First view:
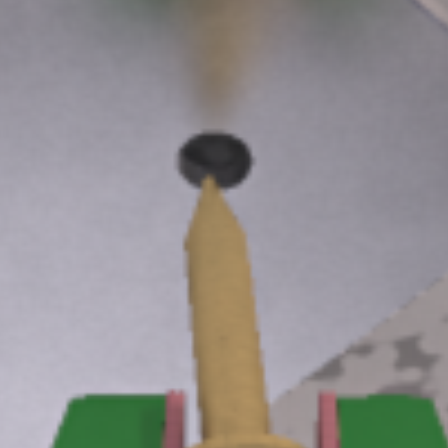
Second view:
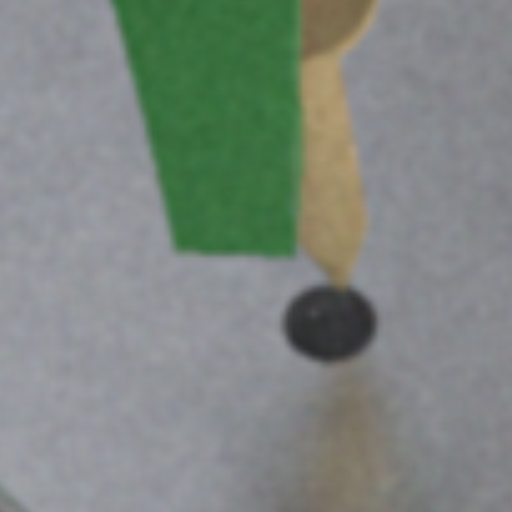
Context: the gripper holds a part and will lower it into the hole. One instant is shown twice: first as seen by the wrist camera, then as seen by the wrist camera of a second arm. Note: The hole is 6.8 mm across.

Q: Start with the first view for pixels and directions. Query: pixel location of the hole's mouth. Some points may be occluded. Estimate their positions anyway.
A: (214, 162)
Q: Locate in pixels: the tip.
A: (208, 179)
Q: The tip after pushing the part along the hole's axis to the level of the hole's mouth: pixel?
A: (209, 153)
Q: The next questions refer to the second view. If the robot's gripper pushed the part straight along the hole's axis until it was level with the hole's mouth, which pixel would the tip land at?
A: (344, 318)
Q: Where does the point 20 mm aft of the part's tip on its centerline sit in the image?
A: (309, 120)
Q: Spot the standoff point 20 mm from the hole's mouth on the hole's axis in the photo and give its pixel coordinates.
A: (316, 144)
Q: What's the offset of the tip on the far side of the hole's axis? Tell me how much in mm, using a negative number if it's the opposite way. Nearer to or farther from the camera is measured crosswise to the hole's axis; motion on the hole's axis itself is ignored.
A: 0.3
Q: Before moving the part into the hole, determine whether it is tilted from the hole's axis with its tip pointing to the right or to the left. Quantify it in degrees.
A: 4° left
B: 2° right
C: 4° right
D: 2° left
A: C
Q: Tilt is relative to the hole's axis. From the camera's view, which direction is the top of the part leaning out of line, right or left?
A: Left
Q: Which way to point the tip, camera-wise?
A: Toward the camera.
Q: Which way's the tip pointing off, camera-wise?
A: Away from the camera.
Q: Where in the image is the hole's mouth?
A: (329, 323)
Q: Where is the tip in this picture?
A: (342, 285)
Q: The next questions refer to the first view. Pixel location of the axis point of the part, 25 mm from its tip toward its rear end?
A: (232, 398)
